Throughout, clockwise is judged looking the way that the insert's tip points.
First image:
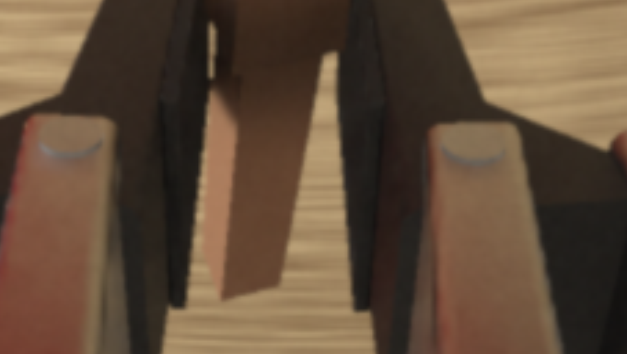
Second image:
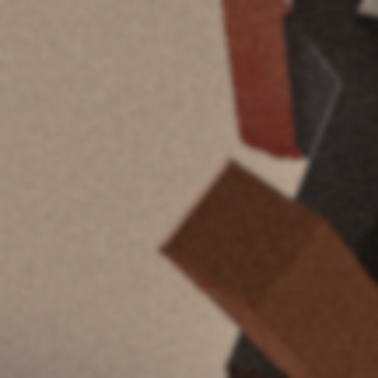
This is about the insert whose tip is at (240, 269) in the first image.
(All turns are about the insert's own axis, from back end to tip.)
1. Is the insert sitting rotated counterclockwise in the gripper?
Yes

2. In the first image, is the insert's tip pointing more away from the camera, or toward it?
Away
